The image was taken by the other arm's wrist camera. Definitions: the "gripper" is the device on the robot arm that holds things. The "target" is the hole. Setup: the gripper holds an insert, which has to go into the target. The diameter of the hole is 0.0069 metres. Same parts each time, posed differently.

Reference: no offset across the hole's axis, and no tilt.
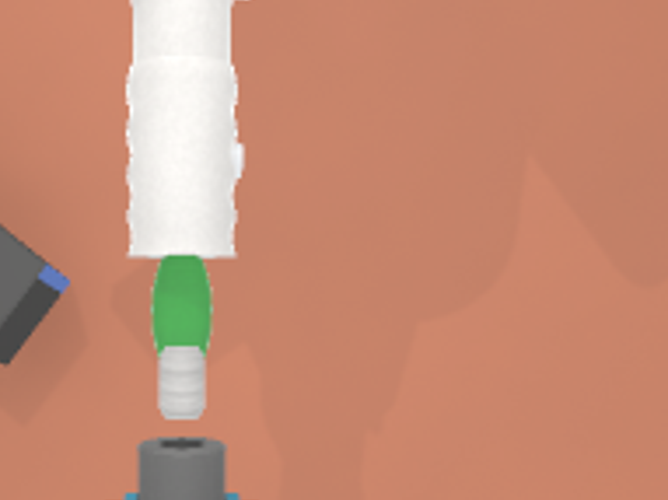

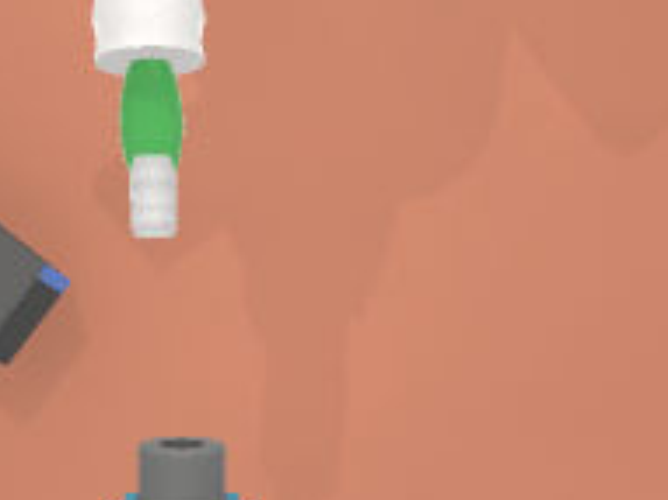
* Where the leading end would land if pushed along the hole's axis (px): (155, 442)

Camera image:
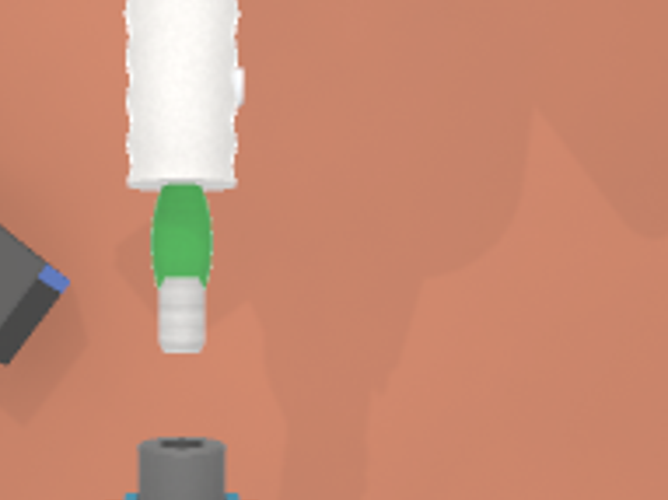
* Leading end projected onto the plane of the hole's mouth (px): (181, 443)

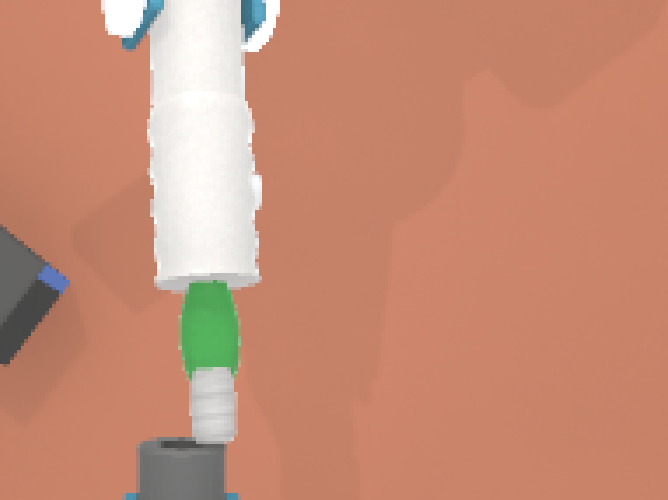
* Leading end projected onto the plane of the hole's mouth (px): (215, 445)
